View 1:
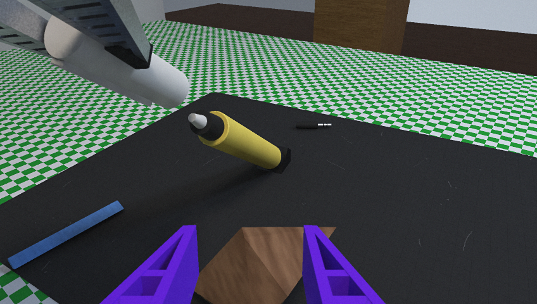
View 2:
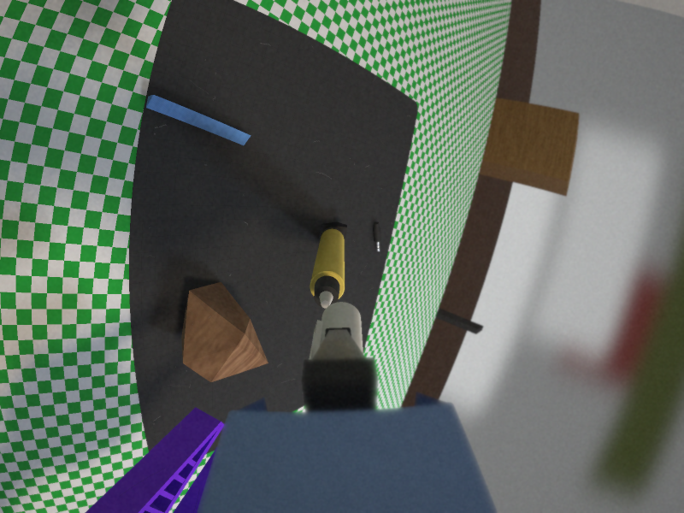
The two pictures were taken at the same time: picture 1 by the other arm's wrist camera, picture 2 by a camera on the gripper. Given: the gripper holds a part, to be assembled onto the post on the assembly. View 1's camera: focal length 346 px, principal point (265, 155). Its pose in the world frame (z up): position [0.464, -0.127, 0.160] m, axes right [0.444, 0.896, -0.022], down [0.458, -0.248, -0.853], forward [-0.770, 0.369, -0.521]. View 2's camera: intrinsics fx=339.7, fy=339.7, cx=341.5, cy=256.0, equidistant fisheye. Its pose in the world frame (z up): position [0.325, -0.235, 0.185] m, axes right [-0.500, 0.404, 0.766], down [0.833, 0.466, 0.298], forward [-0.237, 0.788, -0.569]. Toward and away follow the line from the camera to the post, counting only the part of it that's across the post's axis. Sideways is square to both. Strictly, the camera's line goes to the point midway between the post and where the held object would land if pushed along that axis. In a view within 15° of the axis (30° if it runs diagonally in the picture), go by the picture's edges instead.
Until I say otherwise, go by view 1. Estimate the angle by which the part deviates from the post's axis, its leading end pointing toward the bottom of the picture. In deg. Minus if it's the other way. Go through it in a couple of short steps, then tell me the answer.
Leading end at (172, 89)
50 mm back along its center line: (79, 37)
If it were straight, that would be at (79, 35)
The difference has a component of 2.4 px toward the bottom of the picture
At about 3.17 px/mm, that's 2.4 / 3.17 = 0.8 mm
Its back end leans asin(0.8 / 50) = 1° that way, so its leading end points toward the top of the picture
Answer: -1
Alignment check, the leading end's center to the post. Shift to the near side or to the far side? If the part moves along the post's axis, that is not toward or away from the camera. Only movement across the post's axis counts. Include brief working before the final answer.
View 1: leading end at (172, 89), post at (191, 117)
View 2: leading end at (341, 318), post at (325, 304)
Let g be the gap along the axis, d the offset away from view 1's camera, and s the offset downward in view 1
s ≈ -7.1 mm
In view 1 it looks 13.3 mm out along the axis: 0.58 g + 0.82 d + 0.03 s = 13.3
In view 2 it looks 5.9 mm out along the axis: 0.45 g - 0.85 d - 0.26 s = 5.9
Solving: g = 17.2 mm, d = 4.3 mm
Answer: near side
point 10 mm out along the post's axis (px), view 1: (180, 111)
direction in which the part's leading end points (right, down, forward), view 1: [0.34, 0.15, 0.93]
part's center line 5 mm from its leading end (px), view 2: (341, 324)
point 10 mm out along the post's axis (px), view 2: (324, 313)
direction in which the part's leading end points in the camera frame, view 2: [0.02, -0.32, 0.95]
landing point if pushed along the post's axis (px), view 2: (341, 302)
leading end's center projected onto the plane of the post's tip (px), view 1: (192, 101)
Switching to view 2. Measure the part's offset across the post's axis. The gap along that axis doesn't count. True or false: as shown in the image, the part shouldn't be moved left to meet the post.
False
